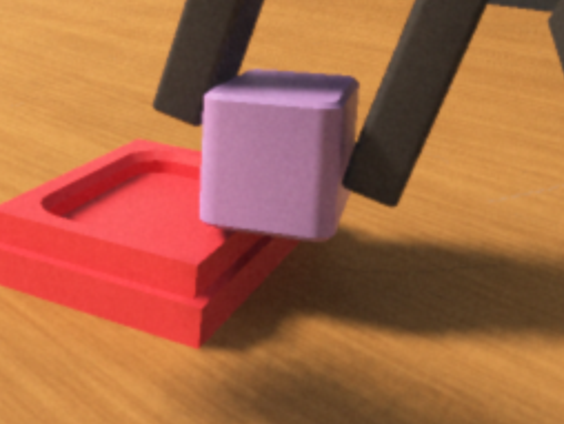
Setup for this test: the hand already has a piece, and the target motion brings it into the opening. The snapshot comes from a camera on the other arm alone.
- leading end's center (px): [280, 206]
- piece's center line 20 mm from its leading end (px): [287, 90]

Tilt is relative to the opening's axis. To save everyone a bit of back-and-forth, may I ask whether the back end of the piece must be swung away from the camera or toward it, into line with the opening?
Toward

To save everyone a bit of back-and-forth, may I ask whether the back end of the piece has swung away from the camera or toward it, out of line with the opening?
Away
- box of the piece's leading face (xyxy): [200, 177, 348, 243]

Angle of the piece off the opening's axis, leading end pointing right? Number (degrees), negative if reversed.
1

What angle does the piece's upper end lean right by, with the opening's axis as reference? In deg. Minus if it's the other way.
-1

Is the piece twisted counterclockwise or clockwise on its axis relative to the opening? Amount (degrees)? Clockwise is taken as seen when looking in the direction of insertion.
counterclockwise, 9°

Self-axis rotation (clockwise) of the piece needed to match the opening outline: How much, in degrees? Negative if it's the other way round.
9
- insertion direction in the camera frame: [-0.04, 0.98, 0.22]
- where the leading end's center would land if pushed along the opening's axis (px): [280, 214]
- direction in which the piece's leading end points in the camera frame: [-0.03, 0.99, 0.14]

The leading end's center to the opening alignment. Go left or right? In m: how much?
left, 0.0212 m

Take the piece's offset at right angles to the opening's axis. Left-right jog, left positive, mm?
21.2 mm
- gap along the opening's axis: 0.0015 m

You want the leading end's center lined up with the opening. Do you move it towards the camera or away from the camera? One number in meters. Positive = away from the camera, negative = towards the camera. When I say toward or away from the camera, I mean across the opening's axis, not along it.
0.0076

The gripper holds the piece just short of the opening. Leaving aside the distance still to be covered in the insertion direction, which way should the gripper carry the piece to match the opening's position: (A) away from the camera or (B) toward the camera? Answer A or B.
A

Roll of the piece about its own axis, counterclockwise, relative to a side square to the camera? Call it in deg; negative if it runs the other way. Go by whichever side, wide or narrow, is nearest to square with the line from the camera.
-9
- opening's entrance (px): [161, 189]
